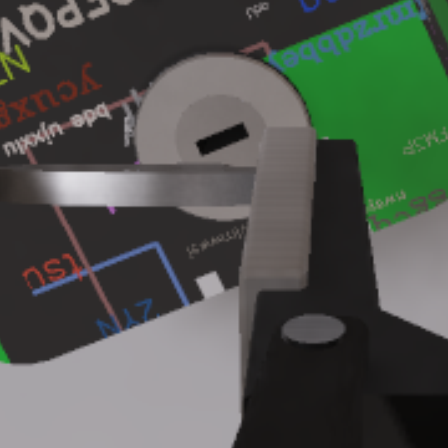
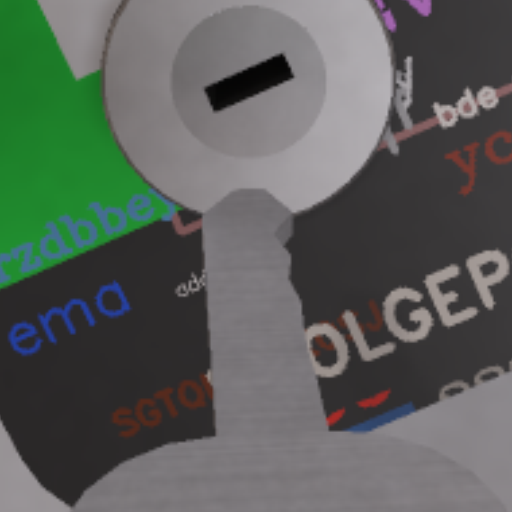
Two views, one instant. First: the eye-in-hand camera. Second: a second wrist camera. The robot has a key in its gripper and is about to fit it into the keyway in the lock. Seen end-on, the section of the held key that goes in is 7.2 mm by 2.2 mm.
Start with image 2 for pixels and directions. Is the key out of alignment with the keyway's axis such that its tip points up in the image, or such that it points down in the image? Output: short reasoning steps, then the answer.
Tip at (249, 200)
30 mm back along its center line: (279, 493)
If it were straight, that would be at (254, 340)
The difference has a component of 166.7 px down in the image
At about 15.6 px/mm, that's 166.7 / 15.6 = 10.7 mm
Its rear end leans asin(10.7 / 30) = 21° that way, so its tip points up in the image
So: up
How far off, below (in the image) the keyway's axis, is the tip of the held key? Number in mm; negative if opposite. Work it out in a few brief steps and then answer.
Tip at (249, 200), keyway at (248, 82)
Gap along the axis ≈ 21.8 mm
Pushed straight in, it lands at (246, 131)
Its miss has a component of 49.0 px down in the image
Scale that way ≈ 11.47 px/mm
Offset = 49.0 / 11.47 = 4.3 mm
So: +4.3
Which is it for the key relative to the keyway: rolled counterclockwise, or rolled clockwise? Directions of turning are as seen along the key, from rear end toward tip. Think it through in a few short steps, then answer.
Across its tip, its midline runs from (234, 201) to (263, 200)
Matched to the keyway, that would run from (235, 205) to (262, 195)
So it's rolled about 23° clockwise
So: clockwise
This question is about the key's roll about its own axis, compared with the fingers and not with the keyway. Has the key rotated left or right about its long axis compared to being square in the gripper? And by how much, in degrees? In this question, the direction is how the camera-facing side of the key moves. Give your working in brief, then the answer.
Across its tip, its midline runs from (234, 201) to (263, 200)
Square in the fingers, that would run from (234, 201) to (263, 199)
So it's rolled about 1° right
So: right, 1°
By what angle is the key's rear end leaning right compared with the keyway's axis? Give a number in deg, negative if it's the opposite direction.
+3
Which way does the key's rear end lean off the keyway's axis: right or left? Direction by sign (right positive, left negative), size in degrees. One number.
+3
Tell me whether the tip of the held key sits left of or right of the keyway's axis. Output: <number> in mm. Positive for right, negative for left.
-0.2
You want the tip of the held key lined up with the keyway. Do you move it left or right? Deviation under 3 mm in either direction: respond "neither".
neither
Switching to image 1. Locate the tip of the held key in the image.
(204, 171)
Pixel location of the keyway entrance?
(222, 139)
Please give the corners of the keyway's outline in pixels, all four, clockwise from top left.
(194, 141), (242, 122), (249, 136), (201, 156)
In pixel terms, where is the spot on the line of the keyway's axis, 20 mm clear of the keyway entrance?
(204, 197)
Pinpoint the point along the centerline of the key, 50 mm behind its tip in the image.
(115, 187)
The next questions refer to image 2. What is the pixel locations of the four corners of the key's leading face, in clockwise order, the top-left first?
(234, 189), (263, 188), (263, 211), (234, 212)
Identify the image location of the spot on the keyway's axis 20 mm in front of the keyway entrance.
(251, 138)
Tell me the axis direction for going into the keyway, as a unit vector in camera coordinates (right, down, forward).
[-0.03, -0.28, 0.96]
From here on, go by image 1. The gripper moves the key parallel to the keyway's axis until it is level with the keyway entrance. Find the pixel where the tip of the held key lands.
(223, 110)
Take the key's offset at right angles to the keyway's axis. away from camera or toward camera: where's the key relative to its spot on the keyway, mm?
toward camera, 4.1 mm
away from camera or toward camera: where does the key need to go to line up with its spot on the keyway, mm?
away from camera, 4.1 mm
